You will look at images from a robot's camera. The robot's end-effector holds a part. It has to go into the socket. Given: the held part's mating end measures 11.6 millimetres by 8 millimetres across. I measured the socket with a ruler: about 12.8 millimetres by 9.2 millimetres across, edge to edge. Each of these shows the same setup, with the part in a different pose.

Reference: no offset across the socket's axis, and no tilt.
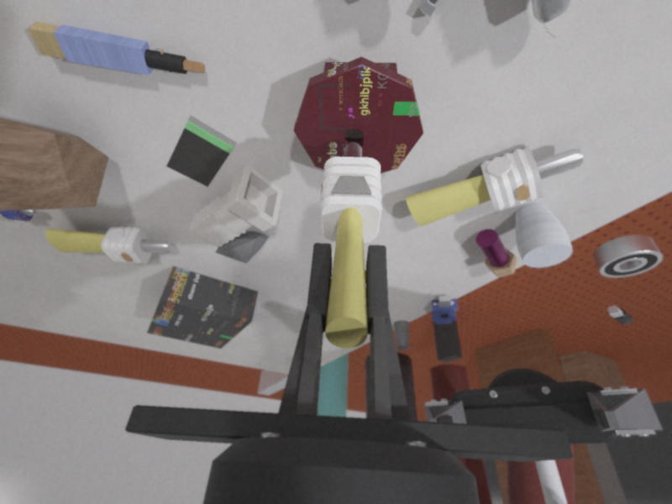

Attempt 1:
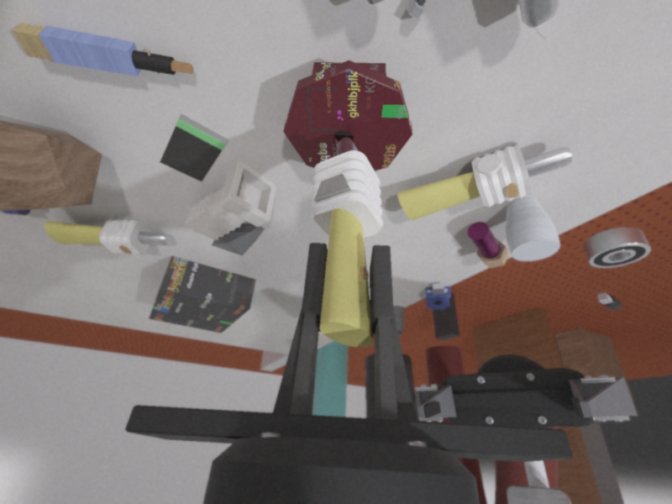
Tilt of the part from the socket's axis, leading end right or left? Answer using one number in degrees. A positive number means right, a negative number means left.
-2.1
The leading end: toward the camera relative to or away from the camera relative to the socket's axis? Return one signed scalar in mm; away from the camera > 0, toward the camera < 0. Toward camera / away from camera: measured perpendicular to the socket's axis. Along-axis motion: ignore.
-4
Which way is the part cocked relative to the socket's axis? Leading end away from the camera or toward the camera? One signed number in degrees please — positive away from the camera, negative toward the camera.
1.3
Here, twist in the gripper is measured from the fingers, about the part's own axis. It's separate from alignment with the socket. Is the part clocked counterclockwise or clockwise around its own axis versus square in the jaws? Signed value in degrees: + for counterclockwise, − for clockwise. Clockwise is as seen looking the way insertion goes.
27.0
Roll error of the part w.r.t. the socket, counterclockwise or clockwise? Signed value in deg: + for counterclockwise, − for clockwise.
27.0
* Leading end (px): (347, 145)
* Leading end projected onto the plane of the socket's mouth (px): (347, 135)

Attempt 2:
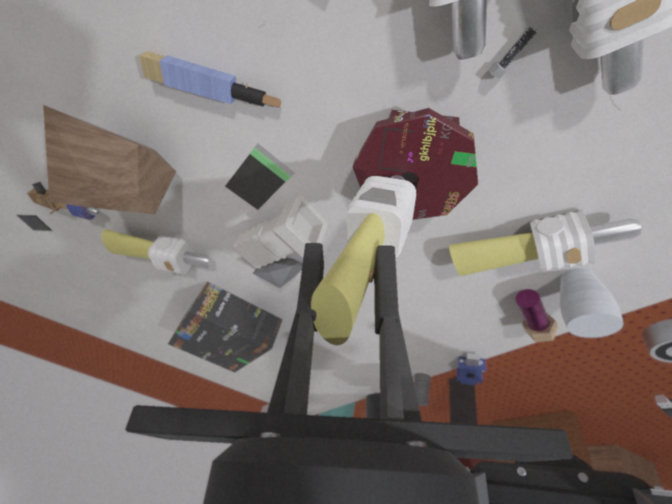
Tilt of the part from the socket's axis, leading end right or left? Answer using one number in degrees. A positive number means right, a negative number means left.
8.9
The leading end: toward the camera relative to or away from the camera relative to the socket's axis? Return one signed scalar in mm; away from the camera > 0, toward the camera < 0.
0
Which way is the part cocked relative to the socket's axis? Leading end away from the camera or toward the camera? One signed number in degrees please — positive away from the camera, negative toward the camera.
8.6
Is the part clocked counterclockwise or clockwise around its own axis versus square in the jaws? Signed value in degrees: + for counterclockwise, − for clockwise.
1.6
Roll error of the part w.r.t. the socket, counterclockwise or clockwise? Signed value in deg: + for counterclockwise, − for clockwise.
5.1
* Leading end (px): (398, 183)
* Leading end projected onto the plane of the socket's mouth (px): (398, 182)

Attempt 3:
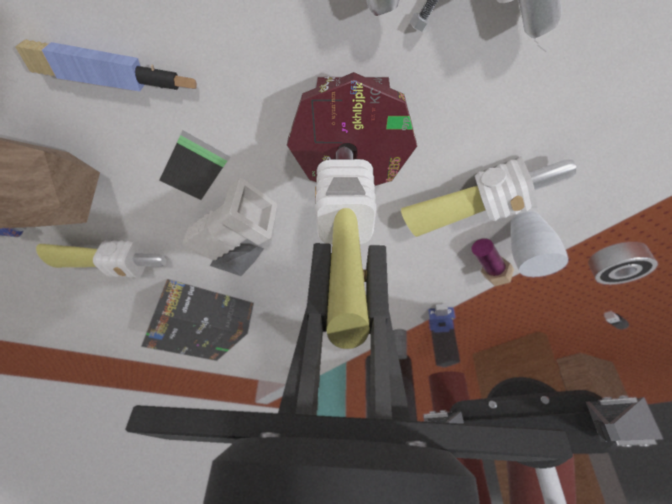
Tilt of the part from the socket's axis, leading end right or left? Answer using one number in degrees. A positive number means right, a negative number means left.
-1.9
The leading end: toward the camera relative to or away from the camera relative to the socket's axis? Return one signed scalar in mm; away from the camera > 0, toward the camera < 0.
0
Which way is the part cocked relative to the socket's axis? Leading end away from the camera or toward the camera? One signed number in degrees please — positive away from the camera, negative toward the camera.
1.7
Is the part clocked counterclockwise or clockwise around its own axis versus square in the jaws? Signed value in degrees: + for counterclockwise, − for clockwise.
0.1
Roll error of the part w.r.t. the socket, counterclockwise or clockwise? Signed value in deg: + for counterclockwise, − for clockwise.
0.0
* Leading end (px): (344, 154)
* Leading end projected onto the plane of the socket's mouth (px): (344, 154)

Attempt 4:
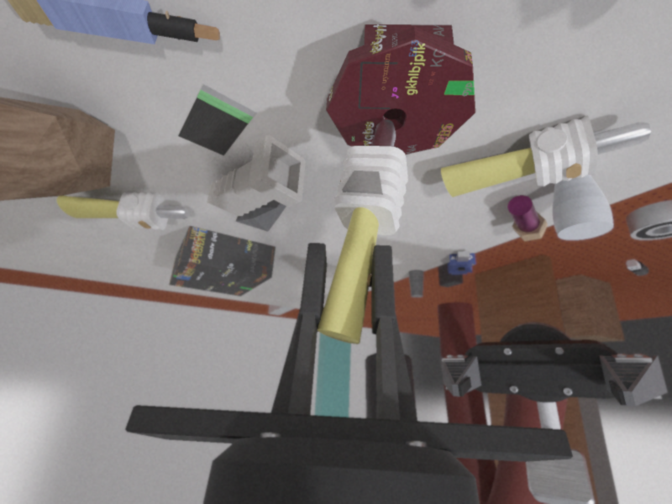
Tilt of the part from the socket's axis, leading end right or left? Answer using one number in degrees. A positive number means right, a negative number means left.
10.5
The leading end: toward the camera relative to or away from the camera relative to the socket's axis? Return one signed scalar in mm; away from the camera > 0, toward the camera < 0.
1
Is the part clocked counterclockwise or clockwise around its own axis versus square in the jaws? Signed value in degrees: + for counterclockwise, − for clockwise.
13.6
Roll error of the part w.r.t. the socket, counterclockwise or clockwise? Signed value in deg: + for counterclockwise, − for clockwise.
13.6
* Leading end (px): (387, 127)
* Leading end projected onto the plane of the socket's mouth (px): (387, 123)

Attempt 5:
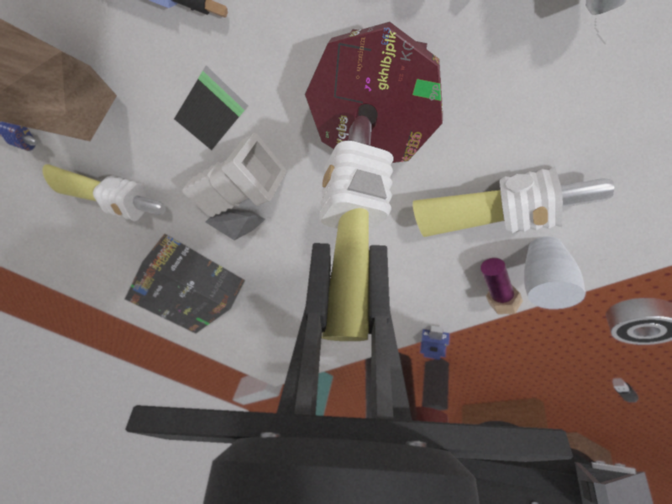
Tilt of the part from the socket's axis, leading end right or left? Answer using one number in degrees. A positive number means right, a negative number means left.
-13.0
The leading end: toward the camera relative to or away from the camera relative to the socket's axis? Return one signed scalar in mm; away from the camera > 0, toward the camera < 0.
-1
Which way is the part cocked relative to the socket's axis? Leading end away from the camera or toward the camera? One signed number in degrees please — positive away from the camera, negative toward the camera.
-17.5
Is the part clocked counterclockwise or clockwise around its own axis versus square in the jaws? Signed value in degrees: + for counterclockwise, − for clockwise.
-20.0
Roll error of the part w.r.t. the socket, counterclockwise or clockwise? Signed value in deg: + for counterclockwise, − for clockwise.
-16.6
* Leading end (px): (360, 122)
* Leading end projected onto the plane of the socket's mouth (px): (363, 114)

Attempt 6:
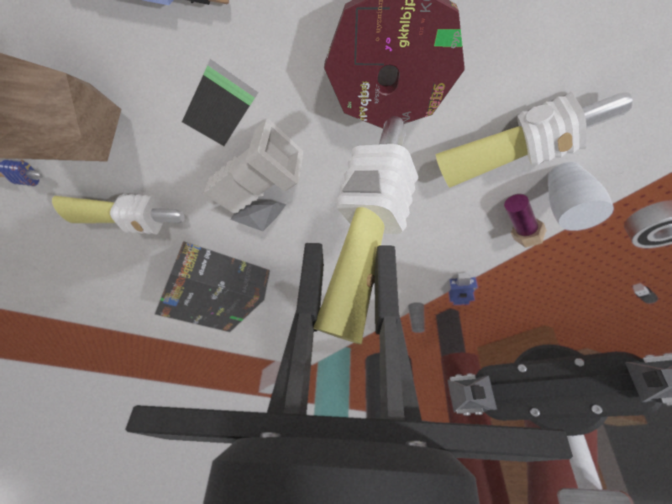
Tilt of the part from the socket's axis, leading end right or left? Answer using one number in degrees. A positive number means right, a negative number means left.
16.1
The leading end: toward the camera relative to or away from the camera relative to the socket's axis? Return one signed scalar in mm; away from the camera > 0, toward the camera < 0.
6
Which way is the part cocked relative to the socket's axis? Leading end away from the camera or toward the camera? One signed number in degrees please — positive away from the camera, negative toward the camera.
-13.9
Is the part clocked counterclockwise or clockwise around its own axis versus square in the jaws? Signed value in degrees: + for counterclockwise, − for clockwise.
24.0
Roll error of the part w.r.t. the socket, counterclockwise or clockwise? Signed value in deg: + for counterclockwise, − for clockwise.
22.1
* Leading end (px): (396, 123)
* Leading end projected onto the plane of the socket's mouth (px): (393, 92)

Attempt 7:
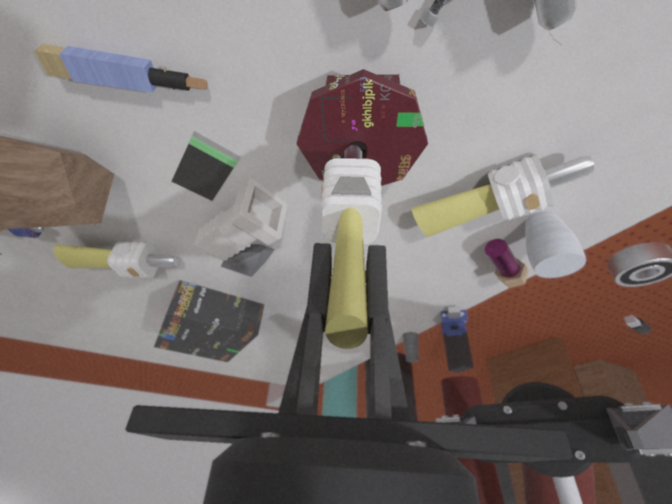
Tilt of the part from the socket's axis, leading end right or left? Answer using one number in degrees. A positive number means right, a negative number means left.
0.0
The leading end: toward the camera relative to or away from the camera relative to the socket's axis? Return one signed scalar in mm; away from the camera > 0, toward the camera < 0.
0
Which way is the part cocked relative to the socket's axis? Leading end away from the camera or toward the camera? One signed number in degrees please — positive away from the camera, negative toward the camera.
0.0
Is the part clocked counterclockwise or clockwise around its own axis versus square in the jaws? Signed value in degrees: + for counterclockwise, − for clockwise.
0.0
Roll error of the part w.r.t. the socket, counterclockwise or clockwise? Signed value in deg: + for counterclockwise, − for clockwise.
-1.6
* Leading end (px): (353, 152)
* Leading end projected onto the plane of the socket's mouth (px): (353, 152)
